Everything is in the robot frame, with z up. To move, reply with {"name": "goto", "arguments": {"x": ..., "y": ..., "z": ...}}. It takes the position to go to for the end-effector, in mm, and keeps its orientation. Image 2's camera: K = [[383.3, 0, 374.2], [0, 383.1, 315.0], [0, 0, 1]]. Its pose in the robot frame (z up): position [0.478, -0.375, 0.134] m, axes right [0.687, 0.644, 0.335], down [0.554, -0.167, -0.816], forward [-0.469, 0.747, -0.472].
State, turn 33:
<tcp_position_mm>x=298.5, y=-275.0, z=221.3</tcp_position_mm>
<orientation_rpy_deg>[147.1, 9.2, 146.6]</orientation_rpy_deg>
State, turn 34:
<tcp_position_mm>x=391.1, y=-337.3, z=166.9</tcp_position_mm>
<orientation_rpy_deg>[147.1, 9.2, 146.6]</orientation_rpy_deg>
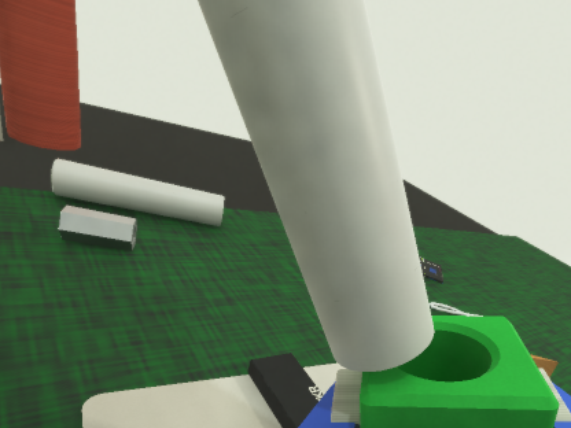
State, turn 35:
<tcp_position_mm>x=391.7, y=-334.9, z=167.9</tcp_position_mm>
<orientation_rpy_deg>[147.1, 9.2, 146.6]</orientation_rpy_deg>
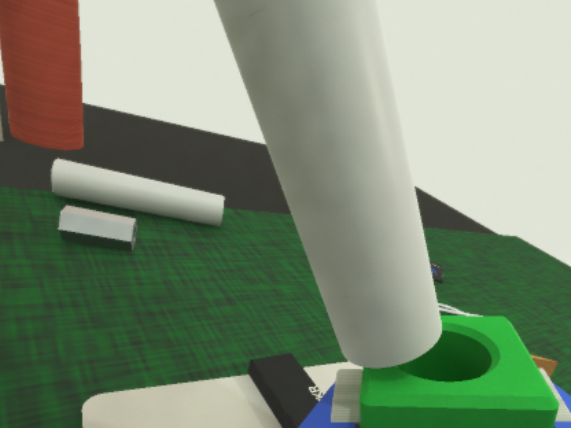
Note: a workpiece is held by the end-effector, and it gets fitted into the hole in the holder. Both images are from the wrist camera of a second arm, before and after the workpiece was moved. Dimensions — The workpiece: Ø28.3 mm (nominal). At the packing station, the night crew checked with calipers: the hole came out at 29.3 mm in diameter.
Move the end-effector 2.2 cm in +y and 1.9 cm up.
{"name": "goto", "arguments": {"x": 391.7, "y": -312.9, "z": 186.9}}
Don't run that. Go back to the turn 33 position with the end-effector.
{"name": "goto", "arguments": {"x": 298.5, "y": -275.0, "z": 221.3}}
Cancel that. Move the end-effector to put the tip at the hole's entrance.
{"name": "goto", "arguments": {"x": 401.1, "y": -321.4, "z": 166.6}}
